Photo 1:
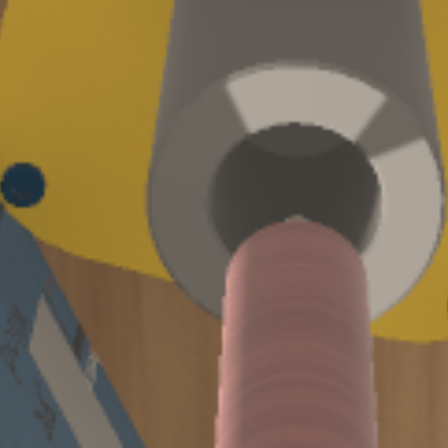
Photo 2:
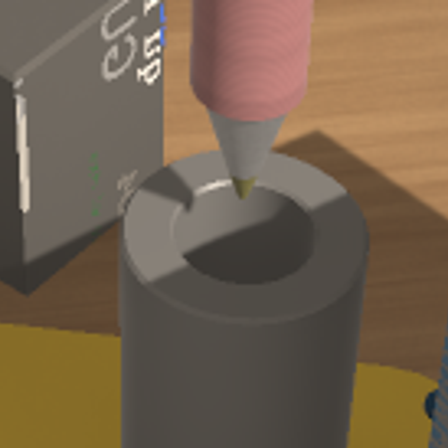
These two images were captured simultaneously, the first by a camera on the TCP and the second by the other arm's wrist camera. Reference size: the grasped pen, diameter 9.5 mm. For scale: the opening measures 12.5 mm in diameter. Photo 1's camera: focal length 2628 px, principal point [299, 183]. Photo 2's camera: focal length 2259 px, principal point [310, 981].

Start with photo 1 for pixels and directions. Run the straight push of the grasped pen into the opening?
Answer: Yes. It's lined up and straight, so push it straight in.
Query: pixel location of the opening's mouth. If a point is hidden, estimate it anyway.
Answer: [296, 205]
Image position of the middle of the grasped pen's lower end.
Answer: [296, 221]
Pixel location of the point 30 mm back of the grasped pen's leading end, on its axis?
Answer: [296, 410]
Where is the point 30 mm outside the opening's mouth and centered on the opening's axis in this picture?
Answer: [295, 386]
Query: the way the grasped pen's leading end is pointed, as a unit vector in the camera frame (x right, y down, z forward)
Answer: [0.00, -0.37, 0.93]
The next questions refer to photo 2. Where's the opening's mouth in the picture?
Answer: [245, 231]
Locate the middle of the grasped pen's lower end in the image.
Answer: [242, 195]
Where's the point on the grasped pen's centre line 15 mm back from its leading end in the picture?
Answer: [250, 44]
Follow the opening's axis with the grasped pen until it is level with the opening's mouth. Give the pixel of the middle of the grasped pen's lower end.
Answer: [240, 231]
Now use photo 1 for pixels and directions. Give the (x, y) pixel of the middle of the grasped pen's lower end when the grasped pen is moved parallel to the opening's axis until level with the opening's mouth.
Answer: [296, 200]
